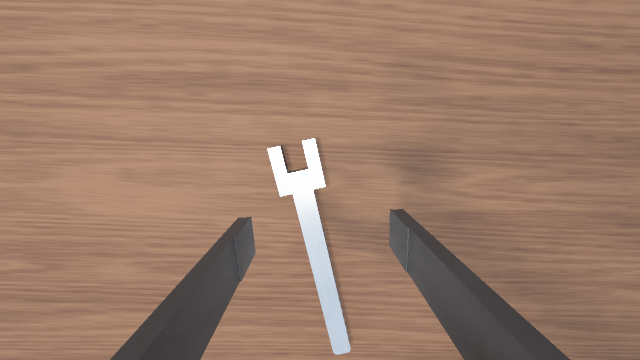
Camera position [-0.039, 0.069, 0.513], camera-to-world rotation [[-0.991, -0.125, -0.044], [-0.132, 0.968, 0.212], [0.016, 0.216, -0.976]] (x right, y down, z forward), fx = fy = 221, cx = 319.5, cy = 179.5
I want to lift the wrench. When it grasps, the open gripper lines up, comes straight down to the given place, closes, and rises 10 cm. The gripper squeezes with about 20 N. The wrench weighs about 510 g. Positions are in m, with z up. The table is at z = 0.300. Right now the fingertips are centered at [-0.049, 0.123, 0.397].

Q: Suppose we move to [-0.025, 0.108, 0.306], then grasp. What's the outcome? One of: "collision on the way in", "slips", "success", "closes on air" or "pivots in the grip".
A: pivots in the grip

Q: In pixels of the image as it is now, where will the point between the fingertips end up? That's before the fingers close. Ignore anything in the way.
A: [296, 170]

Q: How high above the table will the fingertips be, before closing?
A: 0.006 m

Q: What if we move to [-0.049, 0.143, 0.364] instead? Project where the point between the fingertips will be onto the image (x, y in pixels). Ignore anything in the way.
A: [316, 236]

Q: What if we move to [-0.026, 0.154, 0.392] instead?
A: [276, 268]
